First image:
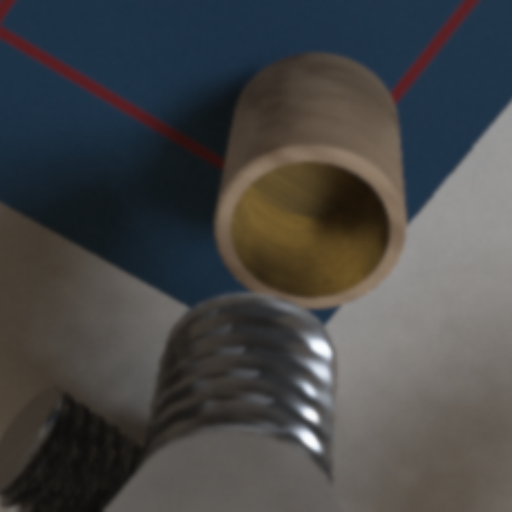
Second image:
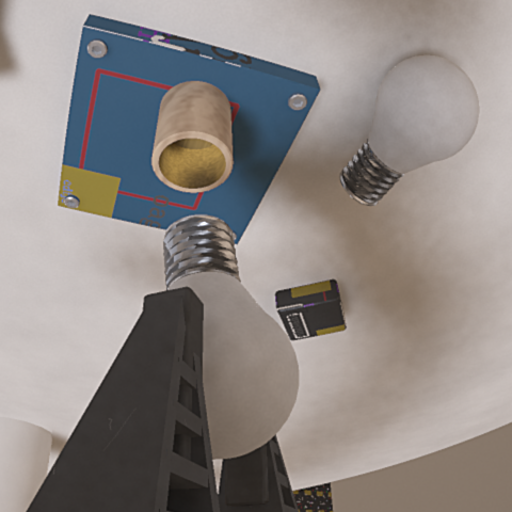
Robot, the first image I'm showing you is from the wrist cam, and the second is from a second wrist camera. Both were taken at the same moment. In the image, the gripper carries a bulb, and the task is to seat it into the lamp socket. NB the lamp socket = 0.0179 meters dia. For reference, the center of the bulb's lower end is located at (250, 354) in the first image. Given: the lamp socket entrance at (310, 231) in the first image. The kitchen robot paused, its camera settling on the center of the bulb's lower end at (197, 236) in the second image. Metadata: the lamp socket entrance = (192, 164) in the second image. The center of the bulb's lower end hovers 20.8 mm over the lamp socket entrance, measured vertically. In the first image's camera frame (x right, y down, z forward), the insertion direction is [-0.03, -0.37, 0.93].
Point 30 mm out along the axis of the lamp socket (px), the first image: (301, 417)
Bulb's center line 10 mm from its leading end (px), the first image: (240, 437)
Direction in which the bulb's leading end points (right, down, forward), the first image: [-0.01, -0.47, 0.88]
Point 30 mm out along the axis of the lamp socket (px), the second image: (187, 254)
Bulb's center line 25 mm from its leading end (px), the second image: (208, 326)
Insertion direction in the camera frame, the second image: [0.00, -0.66, 0.75]
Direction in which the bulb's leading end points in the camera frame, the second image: [-0.11, -0.64, 0.76]
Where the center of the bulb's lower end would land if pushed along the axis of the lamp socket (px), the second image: (199, 177)
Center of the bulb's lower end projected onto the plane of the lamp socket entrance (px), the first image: (264, 234)

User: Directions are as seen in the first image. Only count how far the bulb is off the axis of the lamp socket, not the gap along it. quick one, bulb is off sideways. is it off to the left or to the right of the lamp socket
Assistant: to the left

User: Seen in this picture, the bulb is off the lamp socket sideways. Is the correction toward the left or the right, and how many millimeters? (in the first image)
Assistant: Toward the right, 5.1 mm

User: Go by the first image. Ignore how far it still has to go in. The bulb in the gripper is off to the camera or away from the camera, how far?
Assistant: Away from the camera, 0.8 mm.

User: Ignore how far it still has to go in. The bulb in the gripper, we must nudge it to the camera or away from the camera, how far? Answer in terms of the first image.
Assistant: To the camera, 0.8 mm.

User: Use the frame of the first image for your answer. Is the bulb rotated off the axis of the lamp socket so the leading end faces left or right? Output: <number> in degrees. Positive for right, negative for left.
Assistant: 0

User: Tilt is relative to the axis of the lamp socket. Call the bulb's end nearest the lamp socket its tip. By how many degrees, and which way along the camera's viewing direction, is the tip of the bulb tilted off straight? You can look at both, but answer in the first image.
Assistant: 7° toward the camera
